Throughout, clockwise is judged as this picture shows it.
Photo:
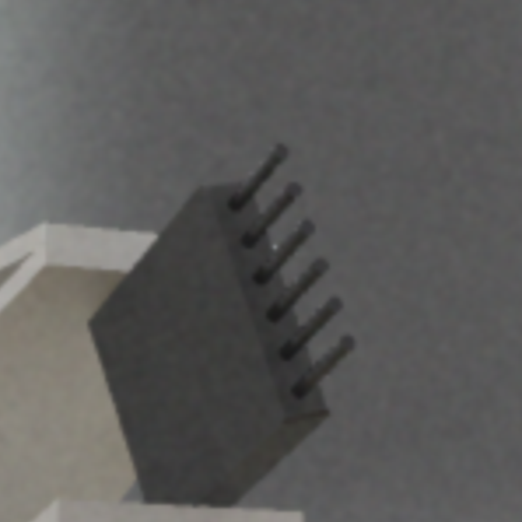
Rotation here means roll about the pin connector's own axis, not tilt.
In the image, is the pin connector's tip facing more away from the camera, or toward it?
toward

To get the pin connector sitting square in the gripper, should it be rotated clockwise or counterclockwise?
clockwise
